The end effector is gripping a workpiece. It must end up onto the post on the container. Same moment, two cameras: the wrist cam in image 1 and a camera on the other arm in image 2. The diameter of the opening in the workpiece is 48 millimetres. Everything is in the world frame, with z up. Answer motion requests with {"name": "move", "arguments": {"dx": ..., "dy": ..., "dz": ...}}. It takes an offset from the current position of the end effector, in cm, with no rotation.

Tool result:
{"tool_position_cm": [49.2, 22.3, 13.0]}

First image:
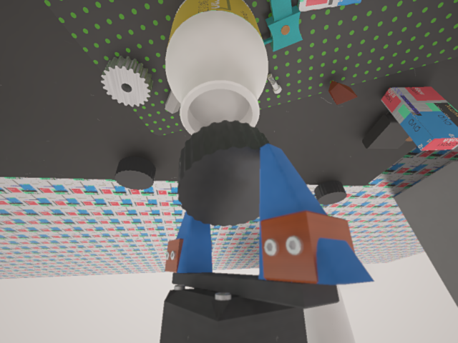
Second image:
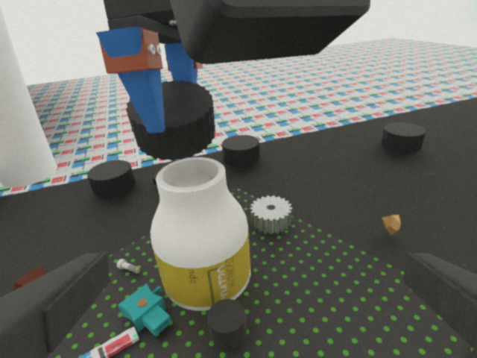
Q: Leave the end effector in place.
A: {"name": "move", "arguments": {"dx": 0.0, "dy": 0.0, "dz": 0.0}}
